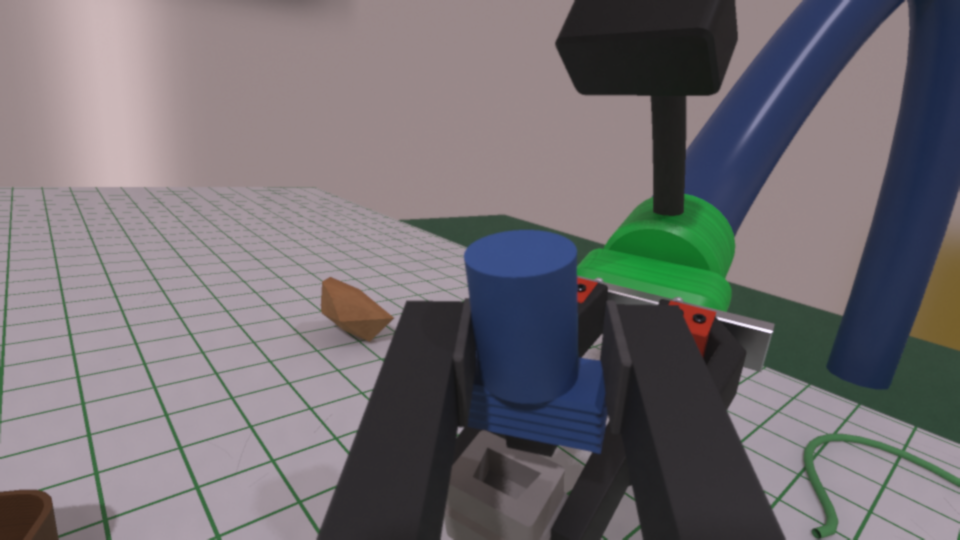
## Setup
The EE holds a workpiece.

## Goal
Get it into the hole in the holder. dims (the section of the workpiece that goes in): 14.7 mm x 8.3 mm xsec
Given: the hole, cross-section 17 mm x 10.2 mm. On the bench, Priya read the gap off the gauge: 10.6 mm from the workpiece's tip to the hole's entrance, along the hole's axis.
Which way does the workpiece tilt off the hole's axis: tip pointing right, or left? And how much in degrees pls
right, 2.4°
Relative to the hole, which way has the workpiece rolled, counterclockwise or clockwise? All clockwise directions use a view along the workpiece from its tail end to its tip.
counterclockwise
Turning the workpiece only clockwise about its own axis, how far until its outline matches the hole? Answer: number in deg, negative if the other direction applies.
13.2
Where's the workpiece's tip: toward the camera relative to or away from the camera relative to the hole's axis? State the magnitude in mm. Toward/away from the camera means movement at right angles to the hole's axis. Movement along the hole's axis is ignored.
away, 2 mm
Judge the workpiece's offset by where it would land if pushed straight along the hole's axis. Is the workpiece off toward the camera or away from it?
away
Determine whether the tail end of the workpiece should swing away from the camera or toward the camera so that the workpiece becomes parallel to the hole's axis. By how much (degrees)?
toward, 1.3°
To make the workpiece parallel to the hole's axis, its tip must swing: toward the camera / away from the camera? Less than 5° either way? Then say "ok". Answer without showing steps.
ok
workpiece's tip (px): (533, 440)
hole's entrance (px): (503, 473)
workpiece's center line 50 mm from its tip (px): (520, 268)
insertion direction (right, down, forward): [0.06, 0.87, 0.49]
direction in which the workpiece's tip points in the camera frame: [0.10, 0.88, 0.47]
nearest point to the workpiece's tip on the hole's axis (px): (502, 445)
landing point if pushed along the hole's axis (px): (533, 468)
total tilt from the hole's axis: 2.7°
